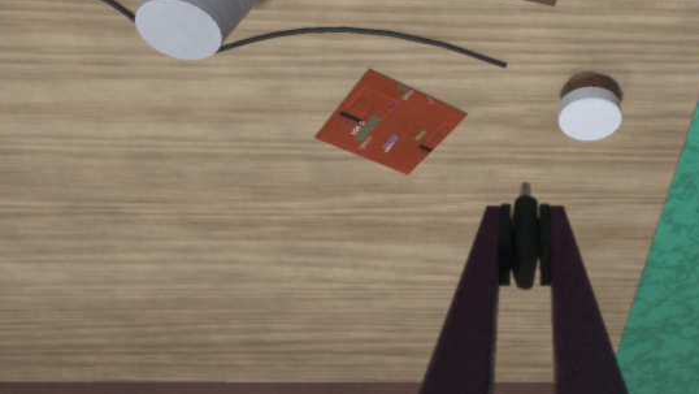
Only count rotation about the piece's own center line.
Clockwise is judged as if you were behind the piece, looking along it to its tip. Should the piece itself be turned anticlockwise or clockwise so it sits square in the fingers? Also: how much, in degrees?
9° anticlockwise

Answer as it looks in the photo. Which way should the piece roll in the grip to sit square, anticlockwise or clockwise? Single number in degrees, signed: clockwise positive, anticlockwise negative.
-9

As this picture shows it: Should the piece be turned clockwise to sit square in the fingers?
No
